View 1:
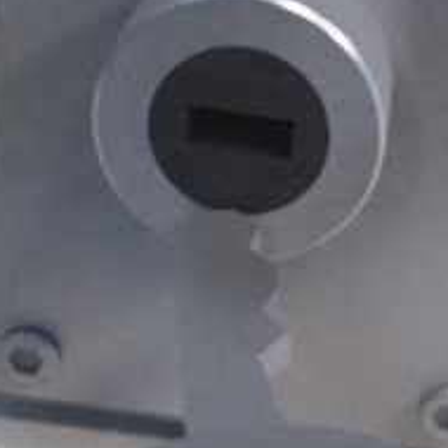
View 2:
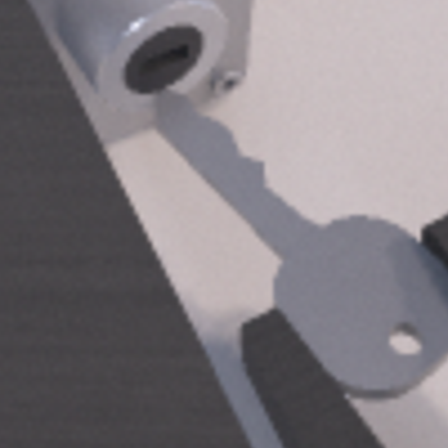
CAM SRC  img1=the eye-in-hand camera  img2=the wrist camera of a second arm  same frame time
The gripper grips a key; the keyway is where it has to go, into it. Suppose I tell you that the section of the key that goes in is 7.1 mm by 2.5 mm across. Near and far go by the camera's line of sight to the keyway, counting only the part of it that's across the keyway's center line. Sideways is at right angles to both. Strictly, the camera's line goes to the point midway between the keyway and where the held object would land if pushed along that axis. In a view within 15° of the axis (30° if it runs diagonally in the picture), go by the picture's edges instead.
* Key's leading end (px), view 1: x=220, y=225
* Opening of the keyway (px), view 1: x=239, y=132
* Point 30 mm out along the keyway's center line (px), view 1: x=178, y=317
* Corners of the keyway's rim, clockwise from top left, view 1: x=187, y=104, x=294, y=120, x=290, y=160, x=183, y=144
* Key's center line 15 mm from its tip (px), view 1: x=233, y=330
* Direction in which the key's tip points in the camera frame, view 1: [-0.22, -0.52, 0.83]
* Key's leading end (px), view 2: x=160, y=96
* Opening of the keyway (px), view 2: x=163, y=59
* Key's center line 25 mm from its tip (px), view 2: x=283, y=221
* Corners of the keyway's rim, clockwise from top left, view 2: x=140, y=61, x=188, y=43, x=187, y=57, x=139, y=76
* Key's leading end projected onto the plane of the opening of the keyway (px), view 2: x=158, y=94
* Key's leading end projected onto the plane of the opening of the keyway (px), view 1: x=221, y=222
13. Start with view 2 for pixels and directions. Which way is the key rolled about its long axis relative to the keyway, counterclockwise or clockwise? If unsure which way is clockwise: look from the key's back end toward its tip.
Counterclockwise
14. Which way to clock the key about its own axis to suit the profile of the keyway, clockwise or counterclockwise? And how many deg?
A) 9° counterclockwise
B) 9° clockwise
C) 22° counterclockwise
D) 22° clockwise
B
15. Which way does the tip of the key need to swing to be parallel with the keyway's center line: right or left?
Right
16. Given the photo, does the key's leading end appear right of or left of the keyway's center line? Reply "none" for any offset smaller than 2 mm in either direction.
Left
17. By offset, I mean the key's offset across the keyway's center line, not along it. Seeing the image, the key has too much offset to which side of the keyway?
The left
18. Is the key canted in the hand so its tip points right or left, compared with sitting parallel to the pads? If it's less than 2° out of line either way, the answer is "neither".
Left
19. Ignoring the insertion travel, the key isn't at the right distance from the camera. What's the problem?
It's too far from the camera.
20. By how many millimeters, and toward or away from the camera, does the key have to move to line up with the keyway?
6 mm toward the camera.
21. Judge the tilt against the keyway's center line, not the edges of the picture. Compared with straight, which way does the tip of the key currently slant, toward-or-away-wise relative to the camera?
Toward the camera
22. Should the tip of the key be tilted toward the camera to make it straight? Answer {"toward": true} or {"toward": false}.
{"toward": false}
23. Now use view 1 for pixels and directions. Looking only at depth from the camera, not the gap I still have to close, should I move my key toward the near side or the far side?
Toward the near side.
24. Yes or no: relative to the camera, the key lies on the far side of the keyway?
Yes
